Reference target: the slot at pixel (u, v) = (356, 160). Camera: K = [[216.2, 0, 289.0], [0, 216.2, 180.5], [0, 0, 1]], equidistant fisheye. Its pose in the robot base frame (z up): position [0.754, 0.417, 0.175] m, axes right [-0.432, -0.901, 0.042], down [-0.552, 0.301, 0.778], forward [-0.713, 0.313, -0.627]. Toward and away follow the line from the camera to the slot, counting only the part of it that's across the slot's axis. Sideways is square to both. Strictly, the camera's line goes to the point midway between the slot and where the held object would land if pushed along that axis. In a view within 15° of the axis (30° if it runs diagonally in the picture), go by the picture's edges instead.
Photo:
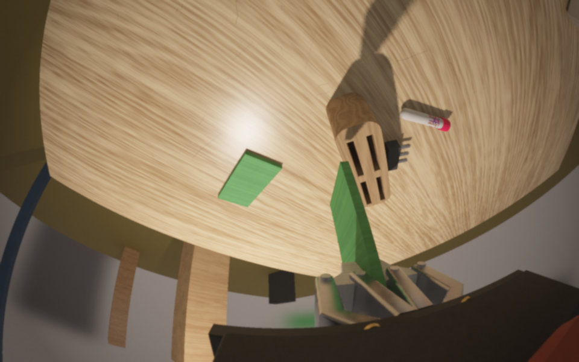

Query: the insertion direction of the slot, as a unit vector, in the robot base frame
[0.00, 0.00, -1.00]

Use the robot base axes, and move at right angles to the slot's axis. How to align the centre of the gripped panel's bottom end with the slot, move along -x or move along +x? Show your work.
Move right ≈ 18.5 mm, along [-0.06, -1.00, 0.00]
Move farther from the camera ≈ 22.8 mm, along [-1.00, 0.06, 0.00]
x: 18.5 × -0.06 + 22.8 × -1.0 = -23.9 mm
Answer: -x

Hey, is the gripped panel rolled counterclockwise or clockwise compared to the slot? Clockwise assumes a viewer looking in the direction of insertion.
Clockwise

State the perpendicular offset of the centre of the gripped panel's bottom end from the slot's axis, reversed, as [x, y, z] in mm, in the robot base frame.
[-23.8, -17.1, 0.0]

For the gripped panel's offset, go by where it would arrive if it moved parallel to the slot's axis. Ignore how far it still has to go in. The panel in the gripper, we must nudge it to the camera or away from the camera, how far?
Away from the camera, 22.8 mm.

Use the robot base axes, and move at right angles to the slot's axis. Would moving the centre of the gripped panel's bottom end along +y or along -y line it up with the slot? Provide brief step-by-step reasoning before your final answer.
Move right ≈ 18.5 mm, along [-0.06, -1.00, 0.00]
Move farther from the camera ≈ 22.8 mm, along [-1.00, 0.06, 0.00]
y: 18.5 × -1.0 + 22.8 × 0.06 = -17.1 mm
Answer: -y

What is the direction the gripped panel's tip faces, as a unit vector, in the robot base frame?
[0.00, 0.04, -1.00]
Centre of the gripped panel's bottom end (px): (338, 184)
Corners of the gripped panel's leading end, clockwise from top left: (339, 161), (348, 160), (336, 203), (329, 203)
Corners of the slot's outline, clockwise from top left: (346, 143), (353, 140), (364, 174), (358, 176)
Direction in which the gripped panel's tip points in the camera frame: [-0.08, -0.76, 0.64]
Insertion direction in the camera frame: [-0.04, -0.78, 0.63]
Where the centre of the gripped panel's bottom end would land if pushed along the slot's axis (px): (329, 148)
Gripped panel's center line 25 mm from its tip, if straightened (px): (345, 217)
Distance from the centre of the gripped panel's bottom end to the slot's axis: 29.3 mm
